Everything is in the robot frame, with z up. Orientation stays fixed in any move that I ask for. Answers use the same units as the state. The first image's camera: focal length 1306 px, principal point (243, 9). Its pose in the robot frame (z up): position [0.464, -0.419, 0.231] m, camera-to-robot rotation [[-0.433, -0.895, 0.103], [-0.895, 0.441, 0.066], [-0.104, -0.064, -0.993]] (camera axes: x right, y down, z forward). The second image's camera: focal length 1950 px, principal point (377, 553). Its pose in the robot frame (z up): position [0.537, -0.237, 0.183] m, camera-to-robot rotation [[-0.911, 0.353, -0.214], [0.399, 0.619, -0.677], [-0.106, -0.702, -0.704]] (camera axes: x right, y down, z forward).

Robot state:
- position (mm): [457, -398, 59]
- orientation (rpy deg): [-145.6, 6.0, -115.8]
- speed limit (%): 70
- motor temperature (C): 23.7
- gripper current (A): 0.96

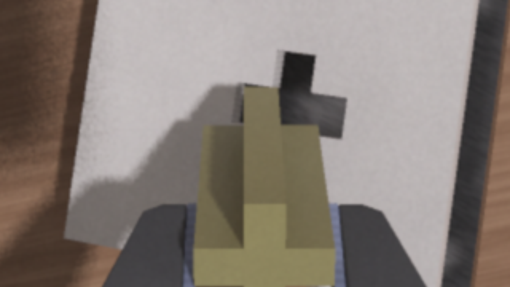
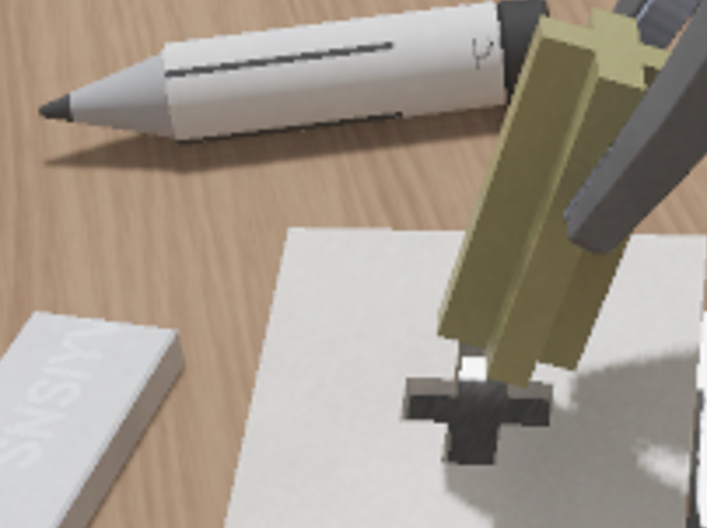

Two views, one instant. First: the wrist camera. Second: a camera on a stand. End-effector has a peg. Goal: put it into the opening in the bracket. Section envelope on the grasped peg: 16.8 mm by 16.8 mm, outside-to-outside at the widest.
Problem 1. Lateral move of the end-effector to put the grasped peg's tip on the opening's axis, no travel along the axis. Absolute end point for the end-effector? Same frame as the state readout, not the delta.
[461, -400, 59]

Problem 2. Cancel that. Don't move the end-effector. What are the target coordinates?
[457, -398, 59]
